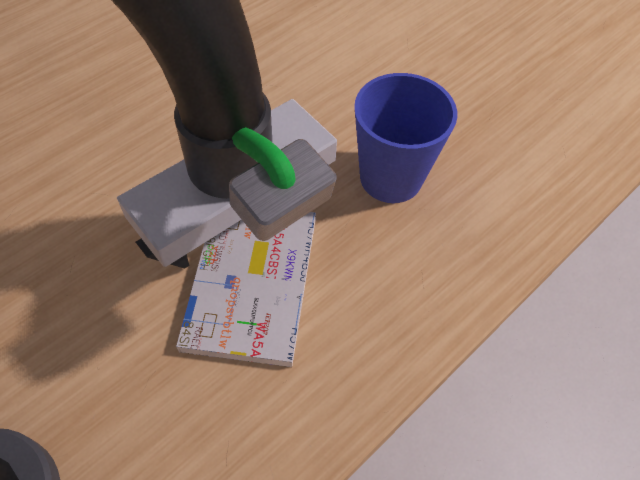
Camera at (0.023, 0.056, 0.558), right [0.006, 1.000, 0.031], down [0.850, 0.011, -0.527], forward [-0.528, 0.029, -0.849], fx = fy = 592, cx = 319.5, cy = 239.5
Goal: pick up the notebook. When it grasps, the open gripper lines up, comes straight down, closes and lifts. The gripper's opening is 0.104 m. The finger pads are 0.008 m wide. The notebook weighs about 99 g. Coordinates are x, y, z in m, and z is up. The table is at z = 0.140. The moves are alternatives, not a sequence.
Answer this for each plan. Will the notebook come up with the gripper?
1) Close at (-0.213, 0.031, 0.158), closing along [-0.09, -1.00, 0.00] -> No.
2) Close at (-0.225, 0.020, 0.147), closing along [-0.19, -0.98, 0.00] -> Yes.
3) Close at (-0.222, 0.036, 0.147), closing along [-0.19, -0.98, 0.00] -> No.
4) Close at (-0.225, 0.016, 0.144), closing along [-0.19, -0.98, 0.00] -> Yes.
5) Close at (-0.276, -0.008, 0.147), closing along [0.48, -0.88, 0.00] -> No.
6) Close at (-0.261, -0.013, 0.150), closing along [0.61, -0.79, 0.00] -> No.
